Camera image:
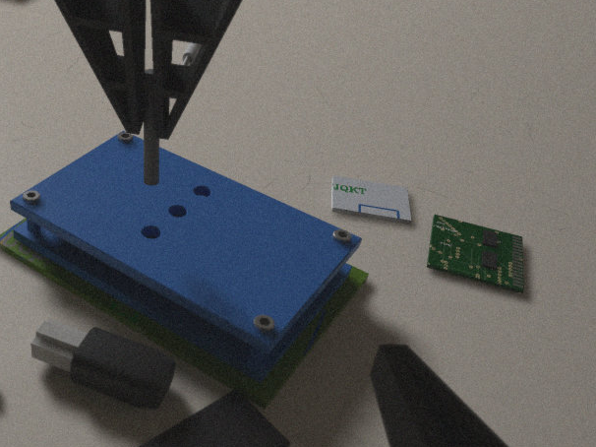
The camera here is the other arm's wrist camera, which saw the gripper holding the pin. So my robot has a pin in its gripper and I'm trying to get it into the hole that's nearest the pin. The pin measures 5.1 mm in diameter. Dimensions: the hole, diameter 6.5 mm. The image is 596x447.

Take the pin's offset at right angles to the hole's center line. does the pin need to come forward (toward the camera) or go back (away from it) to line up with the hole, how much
forward, 2 mm
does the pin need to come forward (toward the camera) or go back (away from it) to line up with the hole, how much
forward, 2 mm
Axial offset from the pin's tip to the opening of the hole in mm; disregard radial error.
19 mm
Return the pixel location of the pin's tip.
(151, 182)
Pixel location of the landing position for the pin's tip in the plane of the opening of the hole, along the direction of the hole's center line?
(148, 228)
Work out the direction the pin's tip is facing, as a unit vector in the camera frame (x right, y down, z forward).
[0.01, 0.84, 0.55]
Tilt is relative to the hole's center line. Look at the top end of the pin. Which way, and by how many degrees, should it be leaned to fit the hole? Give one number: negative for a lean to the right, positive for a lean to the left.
-4°
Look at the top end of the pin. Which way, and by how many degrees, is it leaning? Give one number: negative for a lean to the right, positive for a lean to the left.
+4°
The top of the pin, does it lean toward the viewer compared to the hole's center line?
no
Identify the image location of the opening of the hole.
(151, 232)
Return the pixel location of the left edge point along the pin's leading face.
(143, 182)
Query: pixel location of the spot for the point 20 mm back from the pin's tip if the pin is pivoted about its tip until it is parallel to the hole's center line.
(155, 127)
